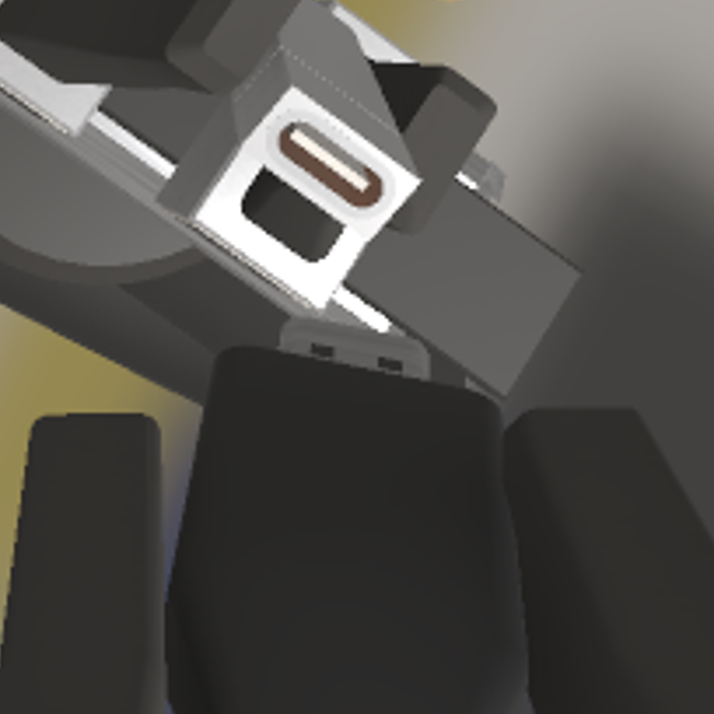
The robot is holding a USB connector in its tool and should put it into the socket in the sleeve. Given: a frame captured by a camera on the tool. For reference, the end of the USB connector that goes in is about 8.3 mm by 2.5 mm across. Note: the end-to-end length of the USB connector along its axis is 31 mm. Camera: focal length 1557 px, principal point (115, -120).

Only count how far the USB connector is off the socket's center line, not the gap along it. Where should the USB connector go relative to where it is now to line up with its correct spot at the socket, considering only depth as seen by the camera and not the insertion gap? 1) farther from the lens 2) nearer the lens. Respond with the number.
2

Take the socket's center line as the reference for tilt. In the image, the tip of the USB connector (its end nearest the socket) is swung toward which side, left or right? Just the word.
right

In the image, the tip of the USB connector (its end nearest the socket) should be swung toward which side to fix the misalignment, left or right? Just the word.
left

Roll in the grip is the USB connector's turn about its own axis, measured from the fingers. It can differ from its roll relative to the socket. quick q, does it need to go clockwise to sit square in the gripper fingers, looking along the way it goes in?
no

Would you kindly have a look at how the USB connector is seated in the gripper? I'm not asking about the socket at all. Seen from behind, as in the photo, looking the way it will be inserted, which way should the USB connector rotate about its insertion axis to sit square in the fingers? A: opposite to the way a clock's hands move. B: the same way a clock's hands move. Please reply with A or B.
A

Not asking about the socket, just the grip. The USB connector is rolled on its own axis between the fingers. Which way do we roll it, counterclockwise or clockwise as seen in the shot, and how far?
Counterclockwise, 8°

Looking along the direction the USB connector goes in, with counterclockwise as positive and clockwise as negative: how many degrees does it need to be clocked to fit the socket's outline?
-31°

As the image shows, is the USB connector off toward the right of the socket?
No

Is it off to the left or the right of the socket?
left
